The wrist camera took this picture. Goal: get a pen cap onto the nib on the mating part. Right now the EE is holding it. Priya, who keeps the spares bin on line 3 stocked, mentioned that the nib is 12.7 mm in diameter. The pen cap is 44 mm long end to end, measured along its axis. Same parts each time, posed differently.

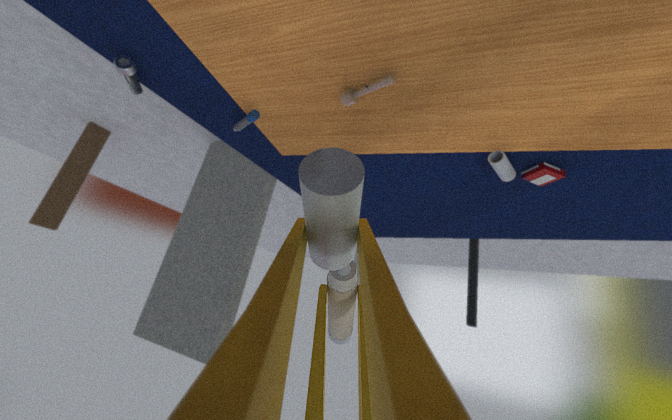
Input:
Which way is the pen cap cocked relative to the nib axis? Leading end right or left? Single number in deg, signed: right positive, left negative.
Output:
0

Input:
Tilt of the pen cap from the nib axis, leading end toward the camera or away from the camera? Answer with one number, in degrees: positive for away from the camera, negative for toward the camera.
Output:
6

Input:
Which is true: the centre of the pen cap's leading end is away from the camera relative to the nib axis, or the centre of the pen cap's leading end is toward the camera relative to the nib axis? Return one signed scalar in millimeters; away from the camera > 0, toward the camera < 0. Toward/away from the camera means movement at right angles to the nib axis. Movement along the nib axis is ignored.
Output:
0
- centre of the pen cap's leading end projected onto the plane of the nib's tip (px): (332, 260)
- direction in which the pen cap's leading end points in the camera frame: [-0.01, 0.59, 0.80]

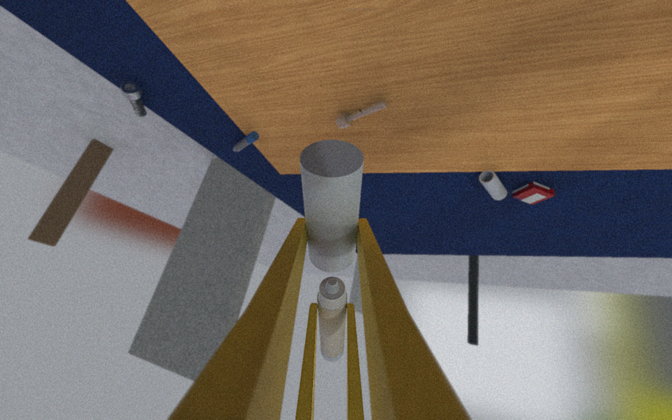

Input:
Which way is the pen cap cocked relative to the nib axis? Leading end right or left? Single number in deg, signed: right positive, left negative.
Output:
0

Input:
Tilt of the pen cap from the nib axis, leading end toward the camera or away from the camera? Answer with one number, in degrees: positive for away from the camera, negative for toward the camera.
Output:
0

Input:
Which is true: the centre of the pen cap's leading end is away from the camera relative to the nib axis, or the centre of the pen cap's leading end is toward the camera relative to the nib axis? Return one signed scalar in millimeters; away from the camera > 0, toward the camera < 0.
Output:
0
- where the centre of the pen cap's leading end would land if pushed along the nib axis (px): (332, 281)
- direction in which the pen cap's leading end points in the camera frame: [-0.01, 0.71, 0.71]
